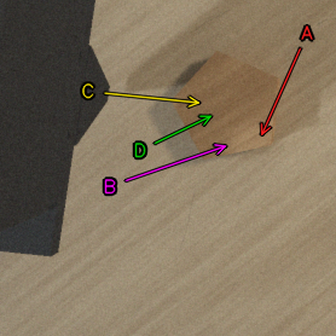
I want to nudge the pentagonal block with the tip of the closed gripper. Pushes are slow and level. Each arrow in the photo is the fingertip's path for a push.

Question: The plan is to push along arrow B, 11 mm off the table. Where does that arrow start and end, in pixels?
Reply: From [125, 180] to [225, 146]

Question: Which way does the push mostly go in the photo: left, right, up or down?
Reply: right

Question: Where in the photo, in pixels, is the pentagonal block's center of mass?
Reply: [230, 106]

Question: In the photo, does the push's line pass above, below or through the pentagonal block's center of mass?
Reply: Below it

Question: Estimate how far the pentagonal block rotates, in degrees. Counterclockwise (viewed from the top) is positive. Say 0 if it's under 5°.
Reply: 22
